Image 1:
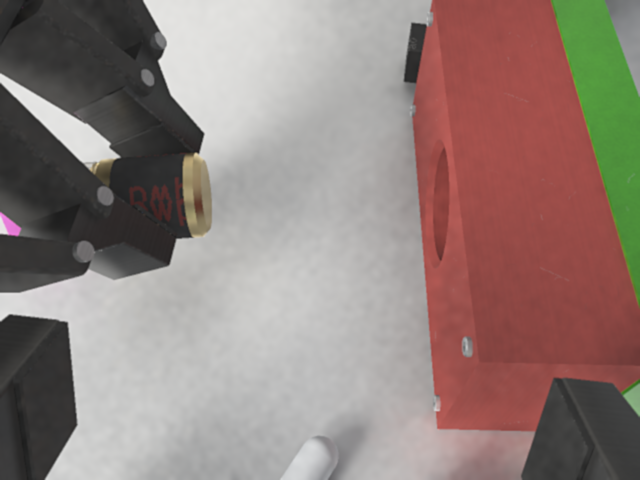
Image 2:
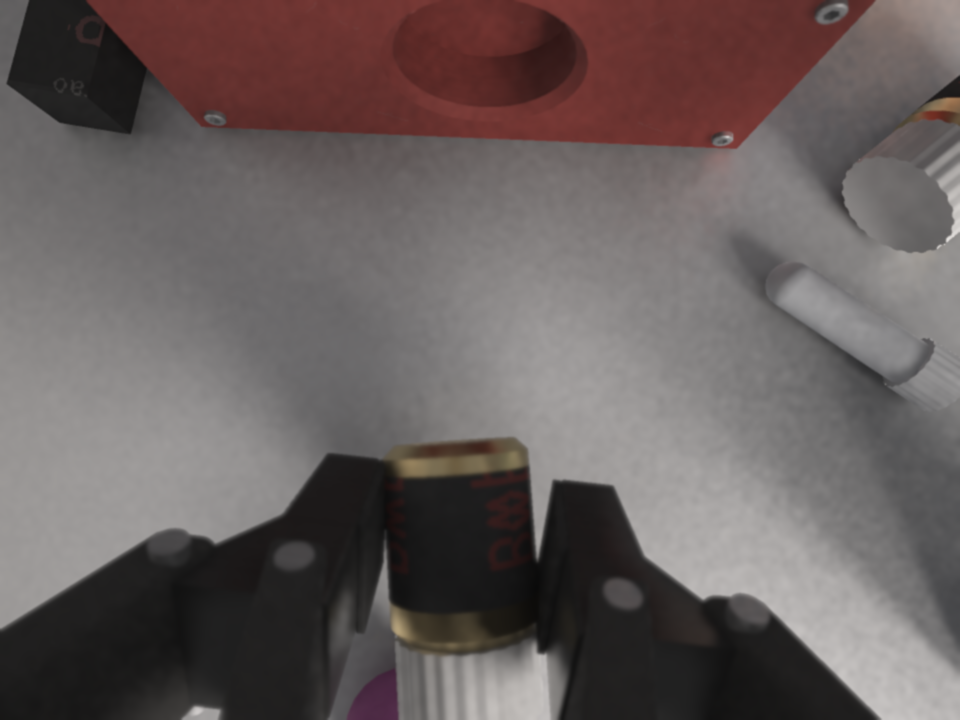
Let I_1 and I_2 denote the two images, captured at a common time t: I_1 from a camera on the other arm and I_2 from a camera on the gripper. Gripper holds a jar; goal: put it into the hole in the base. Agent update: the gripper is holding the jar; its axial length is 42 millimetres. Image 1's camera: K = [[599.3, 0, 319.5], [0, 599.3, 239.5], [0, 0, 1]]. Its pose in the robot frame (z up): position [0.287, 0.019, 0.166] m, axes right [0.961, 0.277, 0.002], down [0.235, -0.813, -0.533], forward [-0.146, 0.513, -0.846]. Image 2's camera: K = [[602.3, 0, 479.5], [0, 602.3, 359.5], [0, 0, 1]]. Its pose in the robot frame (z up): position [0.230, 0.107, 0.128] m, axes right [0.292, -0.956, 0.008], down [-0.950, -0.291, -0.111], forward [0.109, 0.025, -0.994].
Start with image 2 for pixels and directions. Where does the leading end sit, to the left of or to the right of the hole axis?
Left

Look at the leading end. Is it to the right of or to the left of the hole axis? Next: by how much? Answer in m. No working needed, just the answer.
Left, 0.0024 m

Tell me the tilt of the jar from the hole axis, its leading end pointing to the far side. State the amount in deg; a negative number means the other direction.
0.0

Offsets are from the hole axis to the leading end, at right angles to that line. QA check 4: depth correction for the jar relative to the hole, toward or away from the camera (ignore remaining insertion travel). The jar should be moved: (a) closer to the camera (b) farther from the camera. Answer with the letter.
a

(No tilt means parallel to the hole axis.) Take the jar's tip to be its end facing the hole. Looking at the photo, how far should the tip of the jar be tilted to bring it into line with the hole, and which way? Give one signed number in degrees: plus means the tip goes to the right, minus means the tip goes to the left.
6.2°

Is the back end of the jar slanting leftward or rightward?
It slants rightward.
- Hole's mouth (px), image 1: [436, 204]
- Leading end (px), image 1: [206, 194]
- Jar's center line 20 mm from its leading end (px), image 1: [137, 199]
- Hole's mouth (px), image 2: [484, 69]
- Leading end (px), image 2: [454, 441]
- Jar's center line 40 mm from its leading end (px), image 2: [470, 692]
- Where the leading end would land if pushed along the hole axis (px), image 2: [470, 71]
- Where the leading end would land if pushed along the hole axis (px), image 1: [435, 199]
